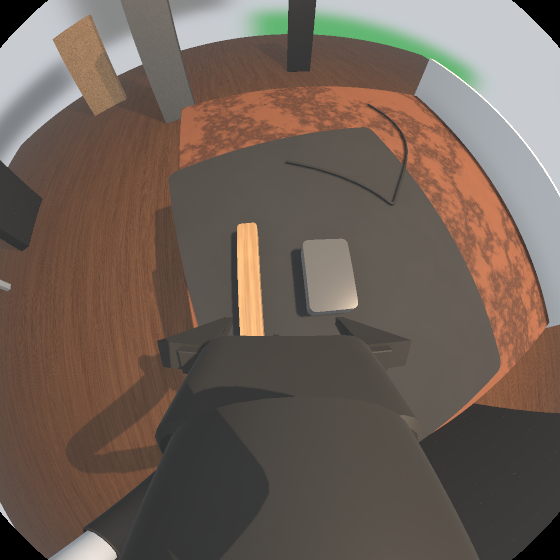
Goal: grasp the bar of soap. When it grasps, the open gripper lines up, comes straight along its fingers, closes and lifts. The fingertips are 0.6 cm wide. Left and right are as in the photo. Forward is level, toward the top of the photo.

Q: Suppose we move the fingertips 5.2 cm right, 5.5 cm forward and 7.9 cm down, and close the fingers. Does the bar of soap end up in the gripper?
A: Yes
